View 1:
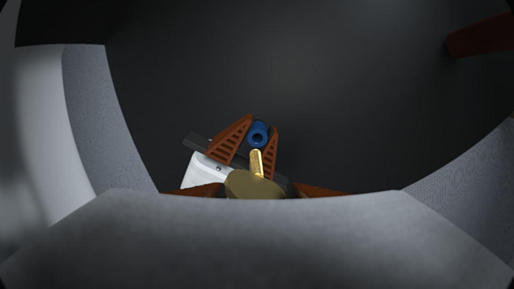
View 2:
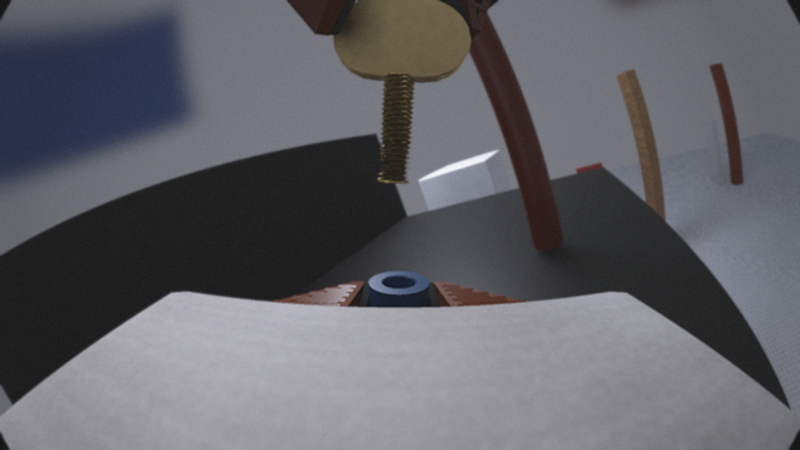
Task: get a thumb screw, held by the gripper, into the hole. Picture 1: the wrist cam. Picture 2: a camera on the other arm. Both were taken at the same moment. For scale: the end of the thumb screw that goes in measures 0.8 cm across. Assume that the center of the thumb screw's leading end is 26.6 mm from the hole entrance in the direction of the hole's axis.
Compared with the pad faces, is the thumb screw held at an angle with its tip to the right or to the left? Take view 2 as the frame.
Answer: Left

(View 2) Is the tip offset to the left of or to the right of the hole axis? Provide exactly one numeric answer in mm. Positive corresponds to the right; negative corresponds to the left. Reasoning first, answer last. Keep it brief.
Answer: Tip at (393, 182), hole at (399, 281)
Gap along the axis ≈ 26.6 mm
Pushed straight in, it lands at (394, 282)
Its miss has a component of 5.0 px to the left
Scale that way ≈ 3.69 px/mm
Offset = 5.0 / 3.69 = 1.4 mm
Final answer: -1.4

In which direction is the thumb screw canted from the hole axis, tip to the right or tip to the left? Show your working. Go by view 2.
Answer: Tip at (393, 182)
30 mm back along its center line: (400, 67)
If it were straight, that would be at (393, 68)
The difference has a component of 6.1 px to the right
At about 3.92 px/mm, that's 6.1 / 3.92 = 1.6 mm
Its tail end leans asin(1.6 / 30) = 3° that way, so its tip points to the left
Final answer: Left

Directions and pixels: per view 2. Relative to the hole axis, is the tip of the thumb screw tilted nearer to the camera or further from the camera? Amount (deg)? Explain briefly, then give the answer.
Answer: Tip at (393, 182)
30 mm back along its center line: (400, 67)
If it were straight, that would be at (393, 68)
The difference has a component of 0.3 px nearer to the camera
At about 1.35 px/mm, that's 0.3 / 1.35 = 0.2 mm
Its tail end leans asin(0.2 / 30) = 0° that way
Final answer: 0 degrees
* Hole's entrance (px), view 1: (257, 138)
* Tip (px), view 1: (255, 153)
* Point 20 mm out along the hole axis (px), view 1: (257, 149)
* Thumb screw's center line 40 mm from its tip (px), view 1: (257, 194)
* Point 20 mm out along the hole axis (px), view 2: (399, 208)
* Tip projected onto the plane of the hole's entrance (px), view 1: (255, 138)

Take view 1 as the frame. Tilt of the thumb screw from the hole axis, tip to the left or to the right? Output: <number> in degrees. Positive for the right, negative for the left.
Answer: -2

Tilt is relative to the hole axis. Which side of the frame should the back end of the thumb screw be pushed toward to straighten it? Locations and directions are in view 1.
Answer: Left

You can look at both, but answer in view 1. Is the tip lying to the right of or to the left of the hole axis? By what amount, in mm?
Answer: Left, 1.4 mm
